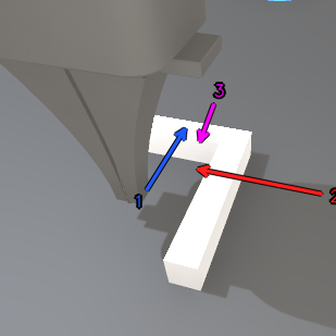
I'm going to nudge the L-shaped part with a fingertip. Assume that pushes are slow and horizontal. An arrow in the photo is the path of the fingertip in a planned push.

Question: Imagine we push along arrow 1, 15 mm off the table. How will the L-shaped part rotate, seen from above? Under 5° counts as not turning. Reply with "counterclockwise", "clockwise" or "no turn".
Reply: clockwise
